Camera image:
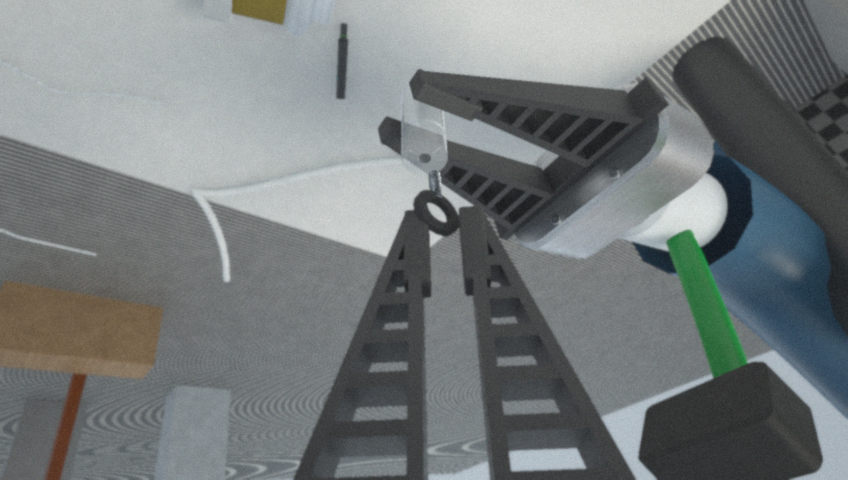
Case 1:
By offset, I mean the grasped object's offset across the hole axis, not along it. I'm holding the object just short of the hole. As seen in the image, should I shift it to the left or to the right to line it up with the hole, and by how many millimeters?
To the left, 2.9 mm
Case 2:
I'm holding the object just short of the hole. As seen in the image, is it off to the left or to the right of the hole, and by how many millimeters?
To the right, 2.9 mm
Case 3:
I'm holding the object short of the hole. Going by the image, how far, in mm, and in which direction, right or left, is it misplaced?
2.9 mm, right
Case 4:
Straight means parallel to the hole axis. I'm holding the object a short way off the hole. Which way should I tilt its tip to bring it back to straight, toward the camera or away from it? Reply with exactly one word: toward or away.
toward
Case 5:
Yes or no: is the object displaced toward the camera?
No
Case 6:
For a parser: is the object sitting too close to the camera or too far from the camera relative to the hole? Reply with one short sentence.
It is too far from the camera.
